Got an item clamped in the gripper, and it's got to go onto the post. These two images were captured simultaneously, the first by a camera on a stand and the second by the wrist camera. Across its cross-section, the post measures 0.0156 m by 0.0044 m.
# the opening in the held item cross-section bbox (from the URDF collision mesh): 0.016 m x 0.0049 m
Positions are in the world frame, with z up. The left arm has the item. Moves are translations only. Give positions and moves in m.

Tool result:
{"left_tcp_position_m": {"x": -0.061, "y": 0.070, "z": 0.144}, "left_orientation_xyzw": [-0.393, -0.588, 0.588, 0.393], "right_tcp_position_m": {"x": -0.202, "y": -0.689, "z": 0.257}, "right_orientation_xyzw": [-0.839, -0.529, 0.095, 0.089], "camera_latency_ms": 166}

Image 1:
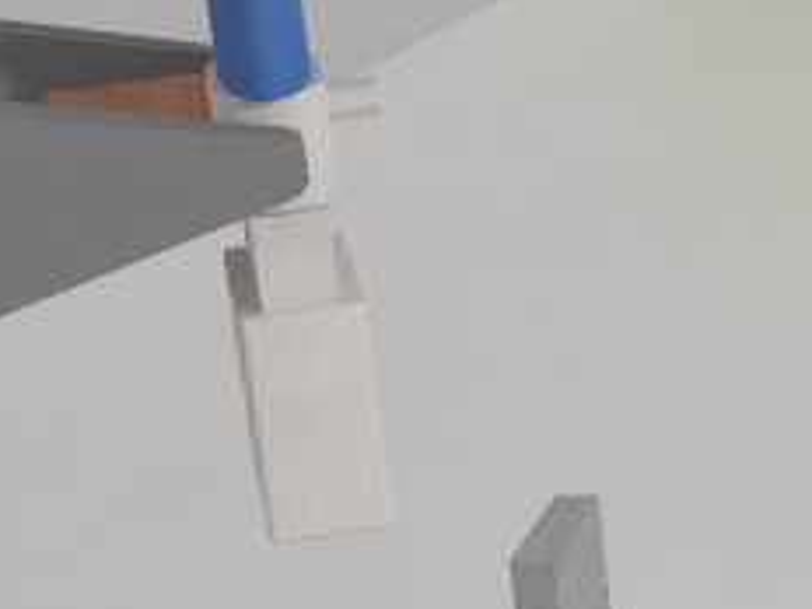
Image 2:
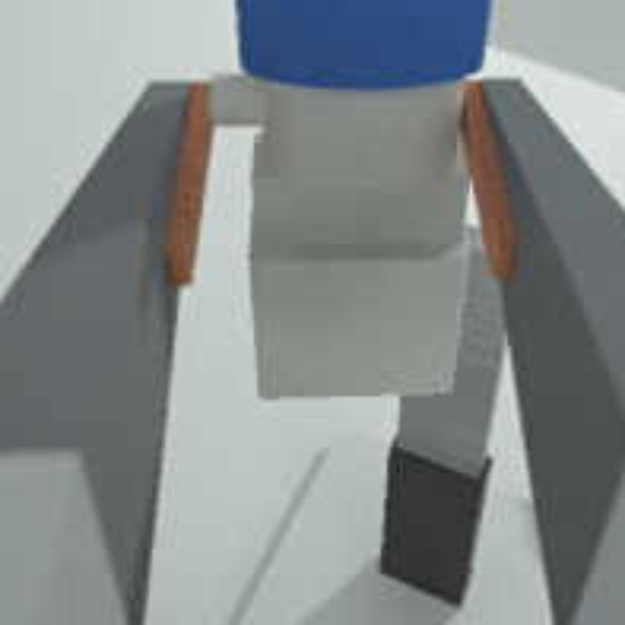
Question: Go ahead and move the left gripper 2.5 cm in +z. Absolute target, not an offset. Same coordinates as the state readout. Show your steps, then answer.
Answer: Now at {"x": -0.061, "y": 0.070, "z": 0.144}
Move by {"x": 0.000, "y": 0.000, "z": 0.025}
x: -0.061 + 0.000 = -0.061
y: 0.070 + 0.000 = 0.070
z: 0.144 + 0.025 = 0.169
So: {"x": -0.061, "y": 0.070, "z": 0.169}
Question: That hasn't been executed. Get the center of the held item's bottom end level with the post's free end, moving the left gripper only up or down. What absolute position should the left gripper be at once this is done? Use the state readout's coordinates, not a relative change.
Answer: {"x": -0.061, "y": 0.070, "z": 0.144}
